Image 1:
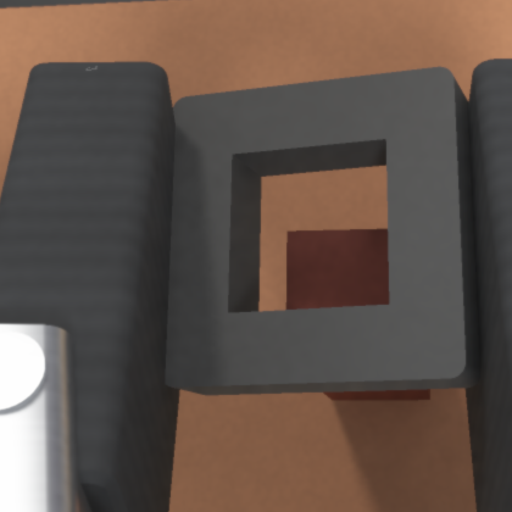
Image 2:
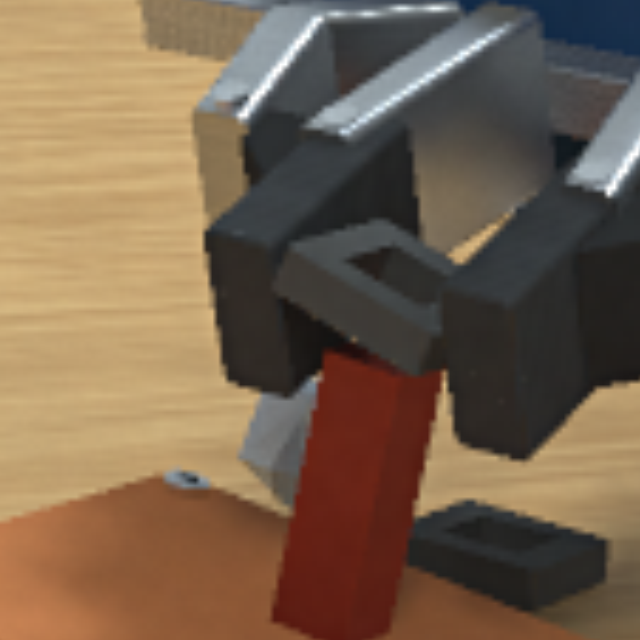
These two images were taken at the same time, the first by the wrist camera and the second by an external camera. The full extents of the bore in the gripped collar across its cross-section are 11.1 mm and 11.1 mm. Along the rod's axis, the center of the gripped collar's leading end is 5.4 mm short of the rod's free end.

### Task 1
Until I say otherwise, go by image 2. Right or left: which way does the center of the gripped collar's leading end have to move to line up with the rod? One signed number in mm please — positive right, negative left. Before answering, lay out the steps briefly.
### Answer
Leading end at (389, 319), rod at (386, 357)
Gap along the axis ≈ 5.4 mm
Pushed straight on, it lands at (380, 363)
Its miss has a component of 4.5 px left
Scale that way ≈ 9.0 px/mm
Offset = 4.5 / 9.0 = 0.5 mm
=> 0.5
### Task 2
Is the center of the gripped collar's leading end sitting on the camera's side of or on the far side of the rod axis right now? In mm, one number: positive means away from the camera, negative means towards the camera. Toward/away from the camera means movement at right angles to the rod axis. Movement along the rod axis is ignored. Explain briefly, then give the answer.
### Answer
Leading end at (389, 319), rod at (386, 357)
Gap along the axis ≈ 5.4 mm
Pushed straight on, it lands at (380, 363)
Its miss has a component of 7.1 px towards the camera
Scale that way ≈ 2.56 px/mm
Offset = 7.1 / 2.56 = 2.8 mm
=> -2.8
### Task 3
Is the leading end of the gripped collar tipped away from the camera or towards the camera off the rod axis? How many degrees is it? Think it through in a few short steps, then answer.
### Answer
If it were straight, the gripped collar would be seen about 73° from end-on
It's seen about 67° from end-on
Its rear end leans 73 - 67 = 6° towards the camera, so its leading end points away from the camera
=> Away, 6°
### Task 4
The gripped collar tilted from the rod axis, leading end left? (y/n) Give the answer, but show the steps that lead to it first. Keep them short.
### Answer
Leading end at (389, 319)
10 mm back along its center line: (420, 244)
If it were straight, that would be at (406, 237)
The difference has a component of 15.2 px right
At about 9.12 px/mm, that's 15.2 / 9.12 = 1.7 mm
Its rear end leans asin(1.7 / 10) = 10° that way, so its leading end points left
=> Yes
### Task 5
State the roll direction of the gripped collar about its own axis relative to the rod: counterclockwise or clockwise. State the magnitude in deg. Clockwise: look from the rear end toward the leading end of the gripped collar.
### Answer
0°
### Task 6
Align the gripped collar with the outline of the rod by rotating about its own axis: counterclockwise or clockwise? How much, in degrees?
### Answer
0°
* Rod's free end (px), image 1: (352, 294)
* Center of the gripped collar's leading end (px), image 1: (333, 244)
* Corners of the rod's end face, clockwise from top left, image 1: (286, 230), (417, 227), (420, 361), (285, 362)
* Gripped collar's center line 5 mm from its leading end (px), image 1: (311, 228)
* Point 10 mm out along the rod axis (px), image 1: (339, 269)
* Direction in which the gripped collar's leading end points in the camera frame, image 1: [0.32, 0.32, 0.89]
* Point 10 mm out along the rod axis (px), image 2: (403, 275)
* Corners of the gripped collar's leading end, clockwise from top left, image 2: (267, 289), (365, 261), (510, 349), (414, 380)
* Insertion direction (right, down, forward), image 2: [-0.13, 0.95, 0.28]
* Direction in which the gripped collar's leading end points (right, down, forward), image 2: [-0.25, 0.87, 0.41]
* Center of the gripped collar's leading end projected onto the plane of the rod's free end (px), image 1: (340, 259)
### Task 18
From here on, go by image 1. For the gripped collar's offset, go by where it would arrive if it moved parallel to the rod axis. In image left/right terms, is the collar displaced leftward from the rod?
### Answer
Yes
